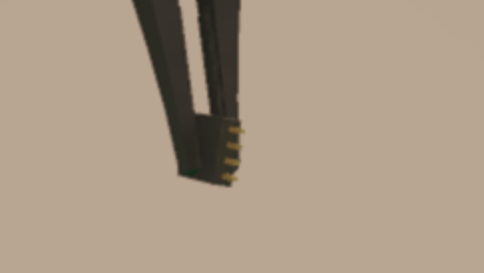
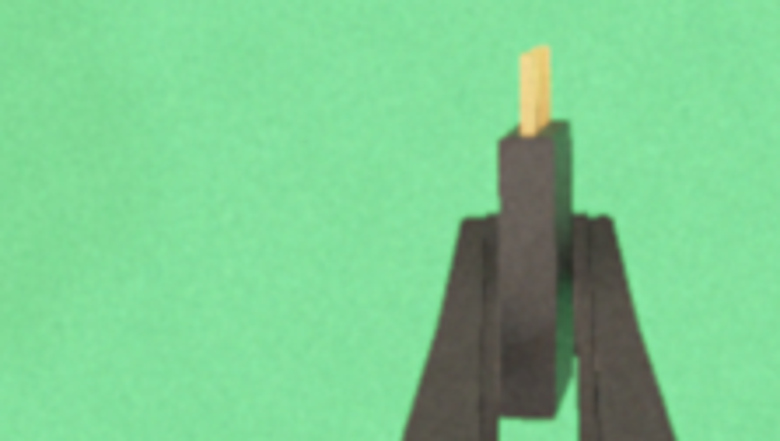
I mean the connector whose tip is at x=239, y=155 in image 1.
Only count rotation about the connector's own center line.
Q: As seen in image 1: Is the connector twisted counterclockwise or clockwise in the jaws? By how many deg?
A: Clockwise, 7°
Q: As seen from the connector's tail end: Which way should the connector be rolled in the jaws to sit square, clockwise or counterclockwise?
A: Clockwise
